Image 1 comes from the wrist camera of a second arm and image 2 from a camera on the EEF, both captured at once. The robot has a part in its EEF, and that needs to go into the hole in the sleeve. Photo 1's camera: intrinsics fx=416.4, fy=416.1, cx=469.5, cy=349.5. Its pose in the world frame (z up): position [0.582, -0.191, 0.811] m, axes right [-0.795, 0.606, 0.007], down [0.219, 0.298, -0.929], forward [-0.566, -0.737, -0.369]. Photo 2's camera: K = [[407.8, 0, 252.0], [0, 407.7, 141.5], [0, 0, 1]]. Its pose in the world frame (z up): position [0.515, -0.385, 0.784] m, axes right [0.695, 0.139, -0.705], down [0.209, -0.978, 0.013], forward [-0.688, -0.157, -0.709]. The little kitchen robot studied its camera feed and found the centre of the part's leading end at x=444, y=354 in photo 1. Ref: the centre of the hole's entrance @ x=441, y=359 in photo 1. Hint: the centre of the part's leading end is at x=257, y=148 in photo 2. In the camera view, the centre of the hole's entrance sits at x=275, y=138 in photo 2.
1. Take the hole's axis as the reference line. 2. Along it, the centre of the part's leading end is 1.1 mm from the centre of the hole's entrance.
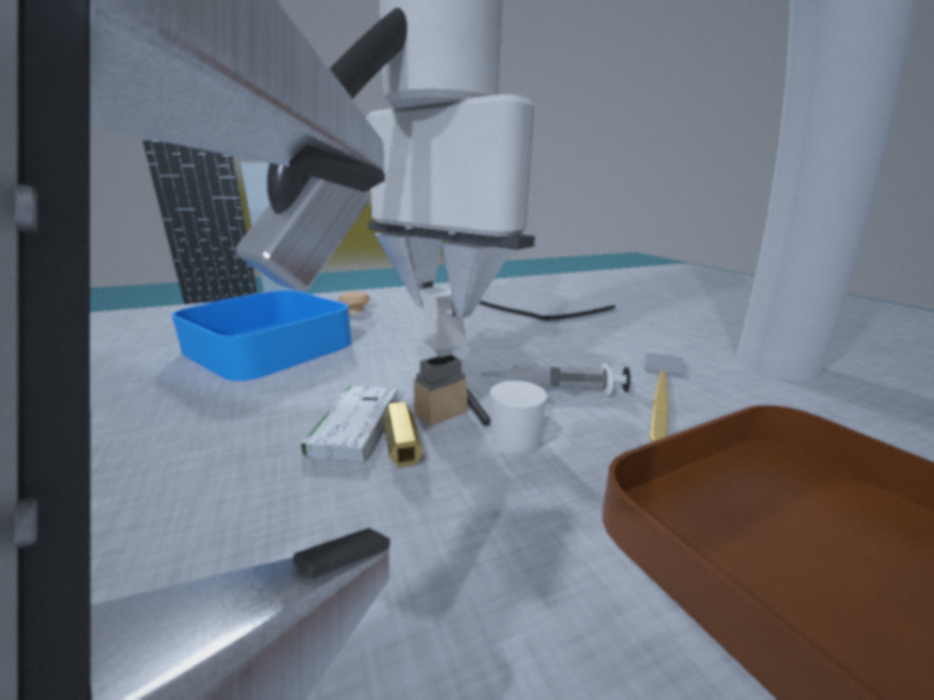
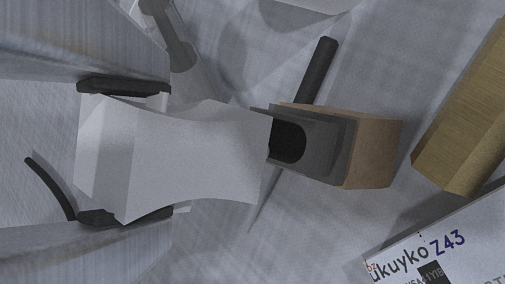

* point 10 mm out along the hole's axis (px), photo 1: x=441, y=346
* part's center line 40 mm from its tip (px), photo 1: x=443, y=295
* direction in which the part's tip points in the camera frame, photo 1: [-0.02, 0.93, 0.37]
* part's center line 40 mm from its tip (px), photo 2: x=116, y=150
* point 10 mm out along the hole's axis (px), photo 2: x=248, y=135
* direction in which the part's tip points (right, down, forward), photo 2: [0.71, 0.00, 0.70]
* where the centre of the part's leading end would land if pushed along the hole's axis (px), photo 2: x=259, y=148
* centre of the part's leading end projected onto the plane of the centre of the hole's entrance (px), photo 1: x=444, y=356
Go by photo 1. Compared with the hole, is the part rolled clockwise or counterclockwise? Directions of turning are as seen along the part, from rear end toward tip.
clockwise
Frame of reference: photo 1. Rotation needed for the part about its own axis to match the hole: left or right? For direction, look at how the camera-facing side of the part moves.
right
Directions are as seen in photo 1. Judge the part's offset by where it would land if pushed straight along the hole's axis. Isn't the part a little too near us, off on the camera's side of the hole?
No
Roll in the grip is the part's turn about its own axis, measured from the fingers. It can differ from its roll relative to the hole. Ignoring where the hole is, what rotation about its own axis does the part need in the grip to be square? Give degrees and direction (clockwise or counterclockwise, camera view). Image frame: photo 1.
15.5° counterclockwise
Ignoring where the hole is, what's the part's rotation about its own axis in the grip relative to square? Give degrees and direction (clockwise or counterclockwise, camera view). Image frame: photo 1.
15.5° clockwise
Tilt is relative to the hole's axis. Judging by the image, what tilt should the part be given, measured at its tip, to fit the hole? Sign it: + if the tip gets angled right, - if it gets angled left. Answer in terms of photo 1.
-1.8°
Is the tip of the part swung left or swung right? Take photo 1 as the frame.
It's swung right.
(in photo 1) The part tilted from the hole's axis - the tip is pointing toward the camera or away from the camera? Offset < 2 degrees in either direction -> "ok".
toward
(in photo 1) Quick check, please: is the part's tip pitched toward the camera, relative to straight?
Yes
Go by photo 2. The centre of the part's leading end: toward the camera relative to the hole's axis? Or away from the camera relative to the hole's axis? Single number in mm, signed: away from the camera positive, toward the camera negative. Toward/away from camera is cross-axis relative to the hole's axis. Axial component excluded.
5
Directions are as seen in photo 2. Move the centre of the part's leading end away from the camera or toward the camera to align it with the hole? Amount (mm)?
toward, 5 mm
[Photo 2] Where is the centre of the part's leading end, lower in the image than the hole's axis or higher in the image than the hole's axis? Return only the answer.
lower
